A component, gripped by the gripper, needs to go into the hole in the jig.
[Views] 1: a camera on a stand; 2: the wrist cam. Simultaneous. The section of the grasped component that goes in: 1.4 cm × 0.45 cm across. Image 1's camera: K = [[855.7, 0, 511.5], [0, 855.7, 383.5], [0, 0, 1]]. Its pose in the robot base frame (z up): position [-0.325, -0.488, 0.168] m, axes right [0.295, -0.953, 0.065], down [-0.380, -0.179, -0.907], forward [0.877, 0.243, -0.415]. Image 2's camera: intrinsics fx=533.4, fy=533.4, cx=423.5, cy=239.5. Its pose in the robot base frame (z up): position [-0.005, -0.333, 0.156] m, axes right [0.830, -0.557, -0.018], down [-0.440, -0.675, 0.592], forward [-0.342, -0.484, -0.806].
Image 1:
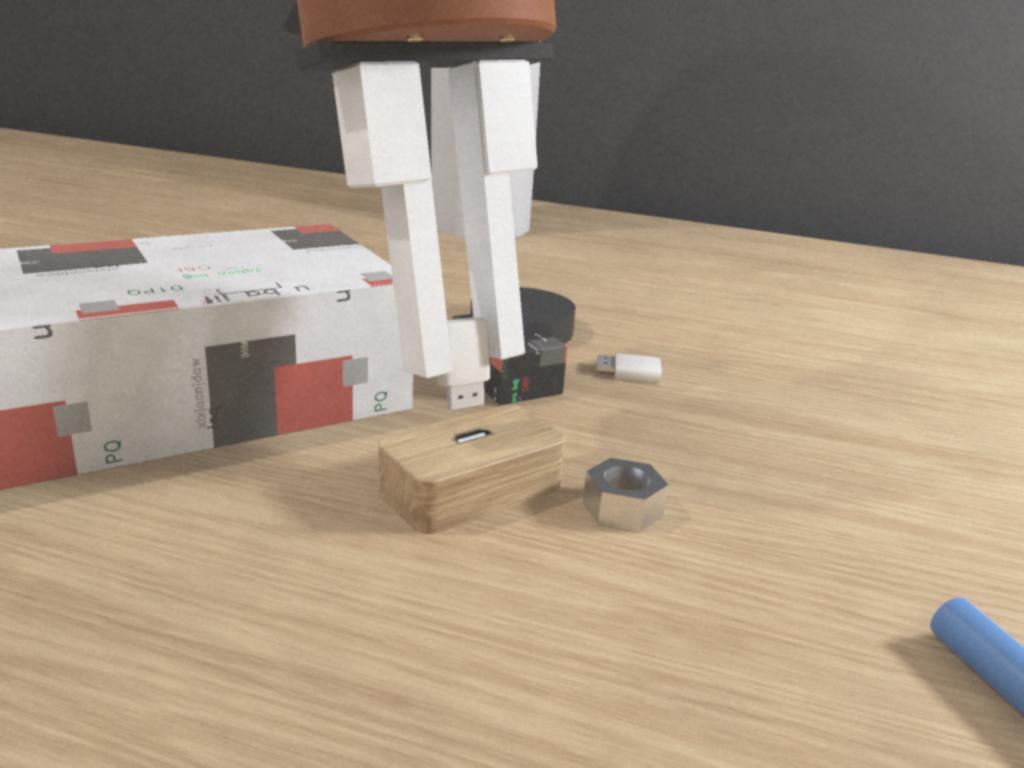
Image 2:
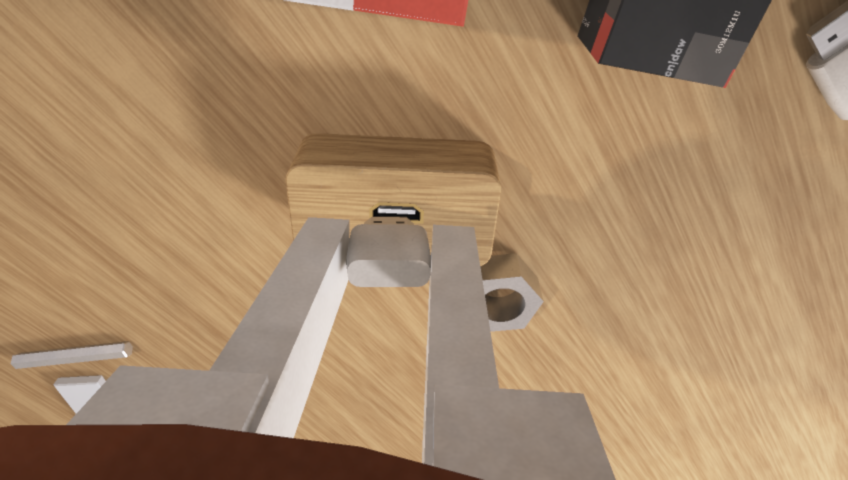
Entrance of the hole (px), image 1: [471, 435]
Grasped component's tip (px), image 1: [464, 406]
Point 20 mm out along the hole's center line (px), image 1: [474, 385]
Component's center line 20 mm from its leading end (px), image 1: [462, 351]
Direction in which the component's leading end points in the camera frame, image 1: [0.02, 0.98, 0.20]
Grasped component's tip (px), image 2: [388, 224]
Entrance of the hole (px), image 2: [396, 212]
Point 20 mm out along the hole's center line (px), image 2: [392, 253]
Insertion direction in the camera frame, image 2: [0.02, -0.59, 0.81]
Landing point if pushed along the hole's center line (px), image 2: [391, 203]
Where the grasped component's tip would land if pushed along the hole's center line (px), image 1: [463, 432]
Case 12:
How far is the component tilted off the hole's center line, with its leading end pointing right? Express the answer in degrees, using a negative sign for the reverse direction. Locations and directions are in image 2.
-3
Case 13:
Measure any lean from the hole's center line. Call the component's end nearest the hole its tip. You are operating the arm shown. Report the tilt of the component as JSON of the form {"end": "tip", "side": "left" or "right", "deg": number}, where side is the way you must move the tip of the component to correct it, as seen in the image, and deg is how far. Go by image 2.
{"end": "tip", "side": "right", "deg": 3}
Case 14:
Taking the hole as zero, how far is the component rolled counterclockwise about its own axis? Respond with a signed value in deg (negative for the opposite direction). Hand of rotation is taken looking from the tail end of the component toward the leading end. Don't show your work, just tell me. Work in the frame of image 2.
0
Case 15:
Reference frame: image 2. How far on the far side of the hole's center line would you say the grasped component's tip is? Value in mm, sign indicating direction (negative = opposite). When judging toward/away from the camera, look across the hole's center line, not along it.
-3.0
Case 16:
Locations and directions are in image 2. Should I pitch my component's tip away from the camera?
No.
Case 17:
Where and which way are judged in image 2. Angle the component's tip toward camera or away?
toward
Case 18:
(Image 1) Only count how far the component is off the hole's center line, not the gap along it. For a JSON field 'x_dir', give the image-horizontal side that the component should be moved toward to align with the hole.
right
